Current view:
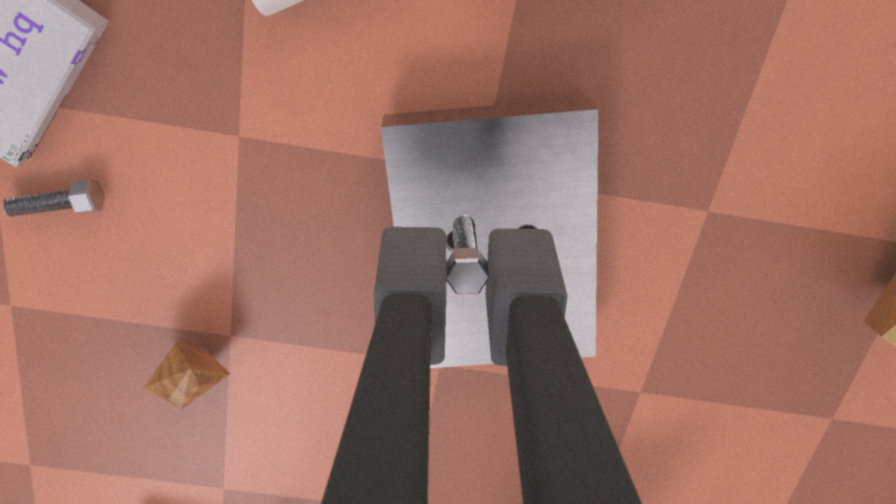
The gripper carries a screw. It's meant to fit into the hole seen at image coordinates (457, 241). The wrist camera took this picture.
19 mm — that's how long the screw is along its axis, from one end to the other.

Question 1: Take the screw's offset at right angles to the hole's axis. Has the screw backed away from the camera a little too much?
No
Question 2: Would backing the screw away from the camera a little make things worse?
No
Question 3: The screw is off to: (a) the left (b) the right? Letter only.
b
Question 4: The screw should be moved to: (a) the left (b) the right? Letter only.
a
